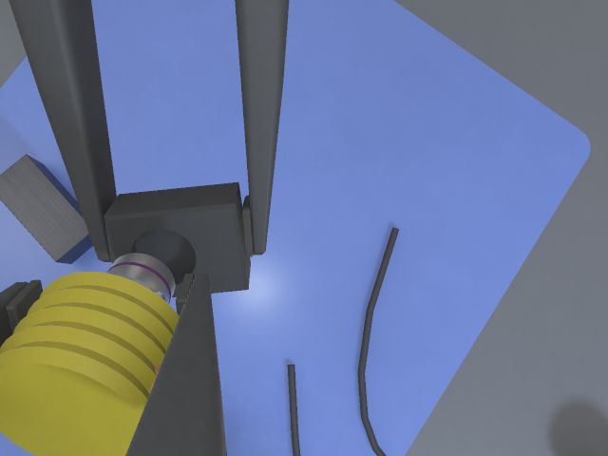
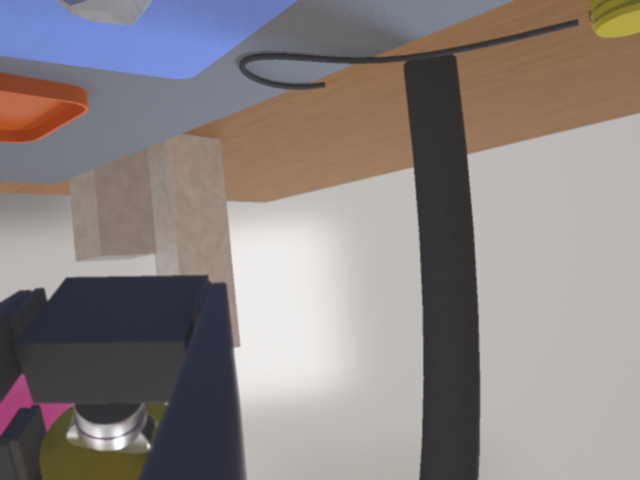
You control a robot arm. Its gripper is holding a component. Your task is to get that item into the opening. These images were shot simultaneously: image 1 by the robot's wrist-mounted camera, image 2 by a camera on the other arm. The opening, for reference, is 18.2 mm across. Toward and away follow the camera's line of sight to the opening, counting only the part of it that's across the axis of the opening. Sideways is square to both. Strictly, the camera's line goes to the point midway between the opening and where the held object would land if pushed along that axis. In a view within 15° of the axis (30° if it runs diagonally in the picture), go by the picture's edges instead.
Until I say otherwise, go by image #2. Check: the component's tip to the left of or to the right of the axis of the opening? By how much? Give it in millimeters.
Left, 3 mm
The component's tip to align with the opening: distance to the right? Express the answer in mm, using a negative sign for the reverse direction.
3
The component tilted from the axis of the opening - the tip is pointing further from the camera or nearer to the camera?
Nearer
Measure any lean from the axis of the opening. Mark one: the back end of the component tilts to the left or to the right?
left
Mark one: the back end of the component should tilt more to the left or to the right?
right
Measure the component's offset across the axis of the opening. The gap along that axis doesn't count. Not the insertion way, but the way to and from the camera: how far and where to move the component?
2 mm closer to the camera
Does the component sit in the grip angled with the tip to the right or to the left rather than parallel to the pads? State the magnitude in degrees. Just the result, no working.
Right, 10°
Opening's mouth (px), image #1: (163, 258)
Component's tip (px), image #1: (144, 277)
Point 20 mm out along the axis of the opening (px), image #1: (148, 296)
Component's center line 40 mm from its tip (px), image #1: (74, 402)
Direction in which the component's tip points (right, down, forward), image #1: [0.13, -0.57, 0.81]
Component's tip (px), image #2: (109, 397)
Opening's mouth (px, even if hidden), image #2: (115, 365)
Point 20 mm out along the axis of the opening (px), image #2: (129, 427)
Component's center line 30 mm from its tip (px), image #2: (115, 466)
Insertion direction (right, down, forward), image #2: [-0.03, -0.89, -0.45]
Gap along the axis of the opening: 10 mm
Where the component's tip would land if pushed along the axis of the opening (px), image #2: (102, 365)
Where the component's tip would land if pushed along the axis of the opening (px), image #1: (151, 260)
